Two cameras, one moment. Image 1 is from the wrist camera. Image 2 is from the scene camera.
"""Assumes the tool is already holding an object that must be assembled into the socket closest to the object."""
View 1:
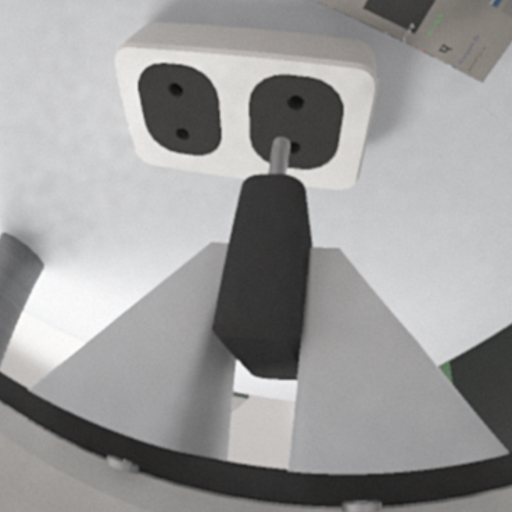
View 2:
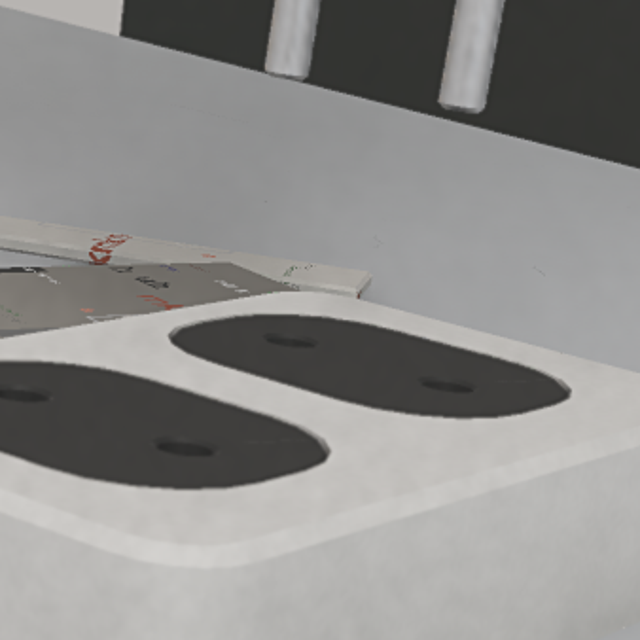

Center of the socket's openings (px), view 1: (294, 126)
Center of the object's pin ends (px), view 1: (286, 169)
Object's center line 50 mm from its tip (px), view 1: (268, 348)
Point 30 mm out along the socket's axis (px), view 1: (282, 190)
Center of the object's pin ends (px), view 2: (371, 93)
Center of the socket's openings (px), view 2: (367, 361)
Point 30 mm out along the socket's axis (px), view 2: (413, 56)
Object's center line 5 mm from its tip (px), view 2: (380, 41)
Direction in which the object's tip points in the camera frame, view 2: [-0.13, 0.93, 0.33]
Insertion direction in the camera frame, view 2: [-0.10, 0.92, 0.37]
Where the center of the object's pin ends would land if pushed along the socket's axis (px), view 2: (333, 351)
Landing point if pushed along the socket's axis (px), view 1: (296, 116)
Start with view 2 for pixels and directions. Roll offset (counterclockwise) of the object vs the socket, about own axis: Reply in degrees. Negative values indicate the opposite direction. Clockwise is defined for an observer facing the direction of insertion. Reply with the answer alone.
8
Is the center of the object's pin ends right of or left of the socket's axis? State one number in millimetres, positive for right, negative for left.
-3.5
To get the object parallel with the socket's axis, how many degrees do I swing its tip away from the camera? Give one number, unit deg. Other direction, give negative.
2
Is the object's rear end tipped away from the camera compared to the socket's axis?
Yes
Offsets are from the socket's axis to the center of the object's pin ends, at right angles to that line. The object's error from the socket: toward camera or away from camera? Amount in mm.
Away from camera, 2.6 mm.
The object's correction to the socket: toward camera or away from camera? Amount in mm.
Toward camera, 2.6 mm.
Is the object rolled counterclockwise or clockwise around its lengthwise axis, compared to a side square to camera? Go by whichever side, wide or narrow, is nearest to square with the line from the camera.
Clockwise
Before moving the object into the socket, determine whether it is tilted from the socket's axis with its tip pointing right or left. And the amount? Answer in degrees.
Left, 1°
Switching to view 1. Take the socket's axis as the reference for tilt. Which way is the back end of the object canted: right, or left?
It's canted right.
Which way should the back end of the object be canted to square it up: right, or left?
It should be canted left.
